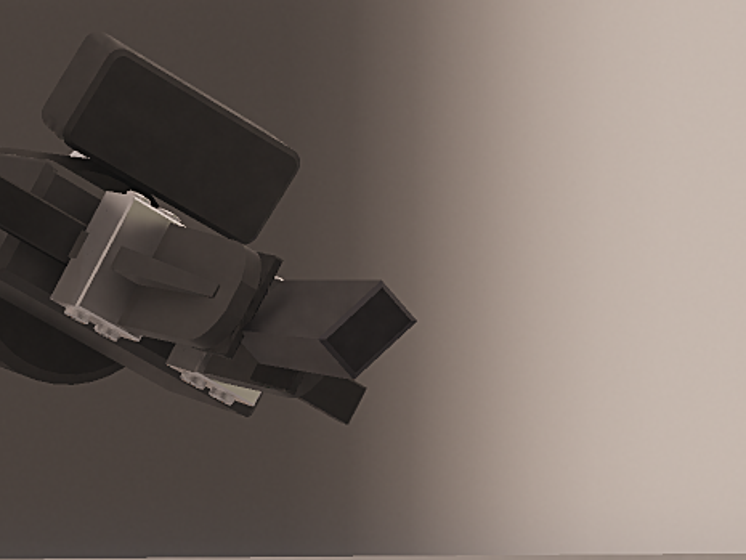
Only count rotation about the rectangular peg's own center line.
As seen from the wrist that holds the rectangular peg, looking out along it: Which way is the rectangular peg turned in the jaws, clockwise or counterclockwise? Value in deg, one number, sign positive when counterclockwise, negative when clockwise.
19
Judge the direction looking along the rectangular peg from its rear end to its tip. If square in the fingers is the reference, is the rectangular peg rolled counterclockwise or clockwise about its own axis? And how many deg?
Counterclockwise, 19°
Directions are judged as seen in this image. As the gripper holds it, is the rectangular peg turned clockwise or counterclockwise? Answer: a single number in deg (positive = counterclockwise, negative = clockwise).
-19
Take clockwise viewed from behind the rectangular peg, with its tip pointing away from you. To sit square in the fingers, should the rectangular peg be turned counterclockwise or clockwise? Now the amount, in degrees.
Clockwise, 19°
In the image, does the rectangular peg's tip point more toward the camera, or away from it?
Toward
